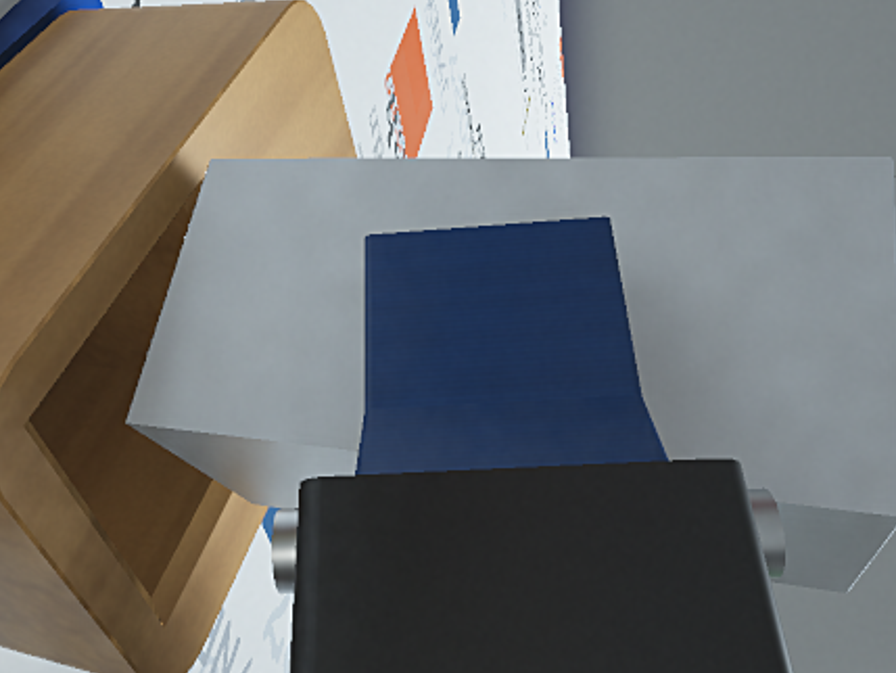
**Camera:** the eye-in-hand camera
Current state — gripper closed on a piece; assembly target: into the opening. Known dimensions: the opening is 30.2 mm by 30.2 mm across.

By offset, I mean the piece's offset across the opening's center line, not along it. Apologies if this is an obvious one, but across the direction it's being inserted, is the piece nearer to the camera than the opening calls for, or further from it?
further
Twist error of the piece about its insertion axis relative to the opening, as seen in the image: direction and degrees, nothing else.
counterclockwise 20°
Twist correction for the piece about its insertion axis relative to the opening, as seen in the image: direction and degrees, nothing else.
clockwise 20°
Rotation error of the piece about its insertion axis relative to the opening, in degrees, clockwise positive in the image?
-20
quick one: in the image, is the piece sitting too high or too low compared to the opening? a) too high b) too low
a
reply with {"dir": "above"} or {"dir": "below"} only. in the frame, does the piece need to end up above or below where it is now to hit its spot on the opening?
{"dir": "below"}
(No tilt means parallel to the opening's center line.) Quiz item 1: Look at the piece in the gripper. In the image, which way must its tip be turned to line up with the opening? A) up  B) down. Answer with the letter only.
A
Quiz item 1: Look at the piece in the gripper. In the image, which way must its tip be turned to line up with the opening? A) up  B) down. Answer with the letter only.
A
